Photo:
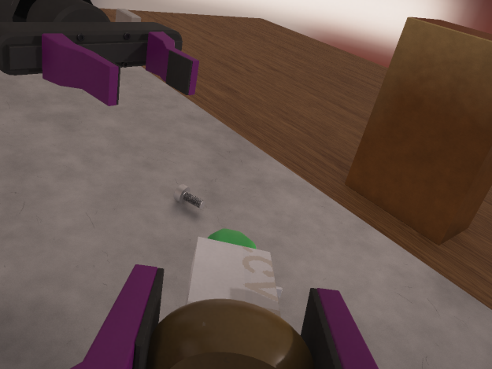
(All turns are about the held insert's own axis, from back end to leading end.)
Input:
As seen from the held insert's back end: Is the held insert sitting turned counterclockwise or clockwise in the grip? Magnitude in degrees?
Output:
5 degrees clockwise

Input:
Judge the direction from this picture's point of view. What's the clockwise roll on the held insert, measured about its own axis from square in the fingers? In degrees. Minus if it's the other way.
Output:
+5
